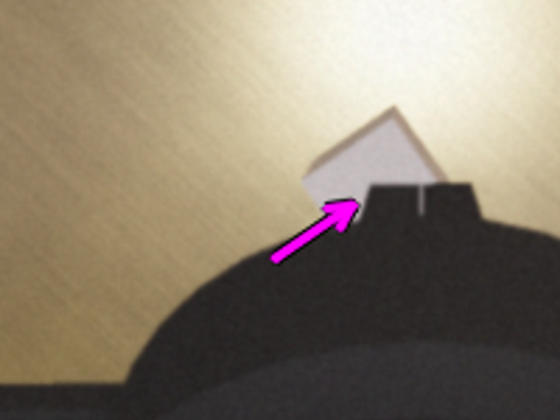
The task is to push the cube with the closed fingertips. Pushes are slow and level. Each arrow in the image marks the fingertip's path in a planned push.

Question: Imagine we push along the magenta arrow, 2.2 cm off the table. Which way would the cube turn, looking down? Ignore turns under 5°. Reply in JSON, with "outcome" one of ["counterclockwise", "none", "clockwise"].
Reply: {"outcome": "none"}
